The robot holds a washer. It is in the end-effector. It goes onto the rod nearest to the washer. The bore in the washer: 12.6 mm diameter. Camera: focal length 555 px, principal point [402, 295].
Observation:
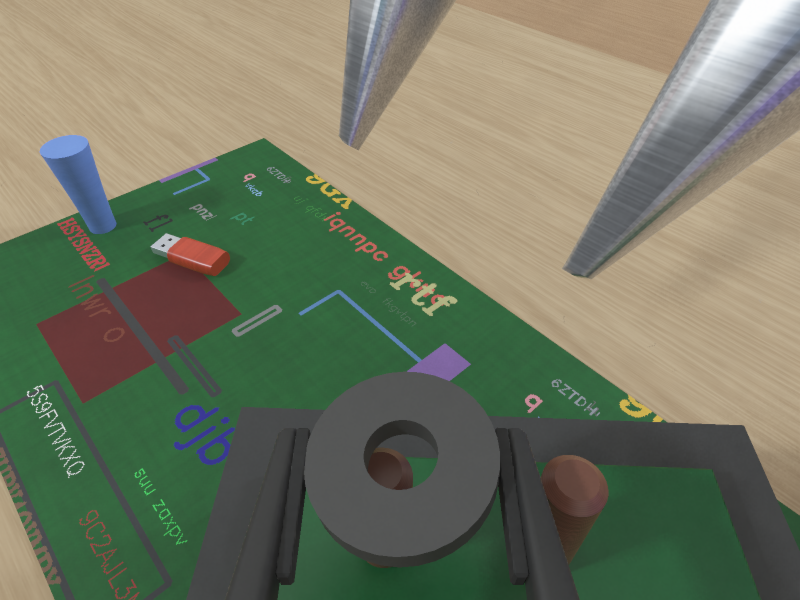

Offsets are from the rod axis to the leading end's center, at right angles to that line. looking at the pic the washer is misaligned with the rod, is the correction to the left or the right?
to the left

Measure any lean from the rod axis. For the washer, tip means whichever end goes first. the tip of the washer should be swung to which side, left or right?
left

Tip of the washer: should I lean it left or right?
Left.

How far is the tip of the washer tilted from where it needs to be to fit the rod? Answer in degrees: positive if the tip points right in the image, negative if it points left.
+5°

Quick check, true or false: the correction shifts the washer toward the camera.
False

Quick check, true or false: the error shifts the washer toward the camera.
True

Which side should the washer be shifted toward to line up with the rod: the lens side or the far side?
the far side

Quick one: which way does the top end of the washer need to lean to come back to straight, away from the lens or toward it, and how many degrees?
Away from the lens, 2°

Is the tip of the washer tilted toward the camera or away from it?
away

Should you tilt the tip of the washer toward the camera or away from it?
toward
